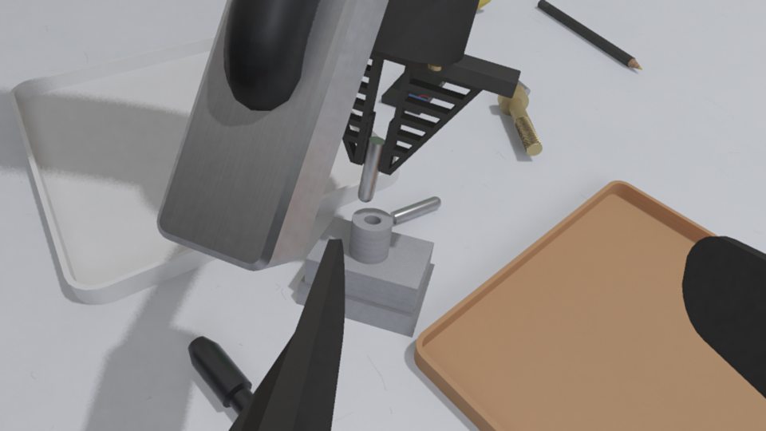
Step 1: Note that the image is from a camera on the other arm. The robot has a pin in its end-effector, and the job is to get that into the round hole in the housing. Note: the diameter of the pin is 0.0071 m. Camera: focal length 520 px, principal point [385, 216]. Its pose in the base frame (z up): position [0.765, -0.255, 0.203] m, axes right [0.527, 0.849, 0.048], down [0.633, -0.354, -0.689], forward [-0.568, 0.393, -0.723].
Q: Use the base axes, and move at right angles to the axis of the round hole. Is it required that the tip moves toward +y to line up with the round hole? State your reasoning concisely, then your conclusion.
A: Move to the right ≈ 4.4 mm, along [0.58, 0.82, -0.06]
Move further from the camera ≈ -3.5 mm, along [-0.80, 0.55, -0.22]
y: 4.4 × 0.82 + -3.5 × 0.55 = 1.7 mm
So: Yes
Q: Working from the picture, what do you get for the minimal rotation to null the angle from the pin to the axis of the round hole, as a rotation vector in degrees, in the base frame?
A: [4, -4, 1]
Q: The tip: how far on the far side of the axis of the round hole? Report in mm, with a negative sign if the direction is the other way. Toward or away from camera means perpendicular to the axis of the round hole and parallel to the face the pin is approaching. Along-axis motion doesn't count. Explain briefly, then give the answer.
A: Tip at [364, 201], round hole at [372, 219]
Gap along the axis ≈ 6.5 mm
Pushed straight in, it lands at [363, 213]
Its miss has a component of 4.4 px further from the camera
Scale that way ≈ 1.26 px/mm
Offset = 4.4 / 1.26 = 3.5 mm
So: +3.5
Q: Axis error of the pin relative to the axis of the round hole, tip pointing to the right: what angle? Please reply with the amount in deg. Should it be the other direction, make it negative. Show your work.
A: Tip at [364, 201]
20 mm back along its center line: [373, 161]
If it were straight, that would be at [368, 160]
The difference has a component of 4.3 px to the right
At about 2.41 px/mm, that's 4.3 / 2.41 = 1.8 mm
Its rear end leans asin(1.8 / 20) = 5° that way, so its tip points to the left
So: -5
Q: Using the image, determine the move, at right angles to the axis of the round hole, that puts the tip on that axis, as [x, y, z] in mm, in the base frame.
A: [5.4, 1.7, 0.5]
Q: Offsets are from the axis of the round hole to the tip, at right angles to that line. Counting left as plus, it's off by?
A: 4.4 mm
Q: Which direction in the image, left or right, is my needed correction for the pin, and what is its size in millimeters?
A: Right, 4.4 mm
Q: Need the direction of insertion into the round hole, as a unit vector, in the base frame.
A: [0.15, -0.17, -0.97]
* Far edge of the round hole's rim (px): [373, 214]
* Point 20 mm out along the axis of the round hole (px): [377, 179]
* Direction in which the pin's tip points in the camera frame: [-0.20, 0.80, 0.56]
